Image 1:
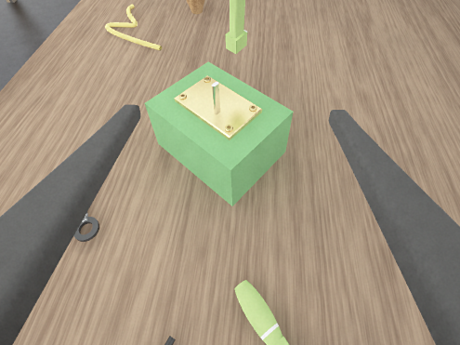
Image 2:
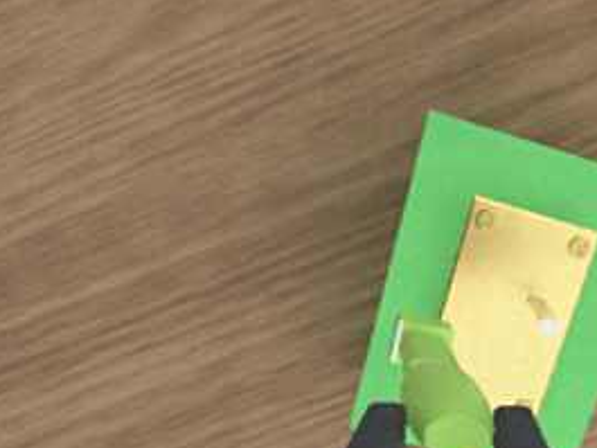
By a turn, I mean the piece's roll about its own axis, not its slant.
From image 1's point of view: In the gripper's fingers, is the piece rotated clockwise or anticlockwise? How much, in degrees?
clockwise, 11°
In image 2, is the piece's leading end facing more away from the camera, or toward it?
away
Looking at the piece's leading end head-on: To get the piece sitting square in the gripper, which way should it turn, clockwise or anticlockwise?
clockwise
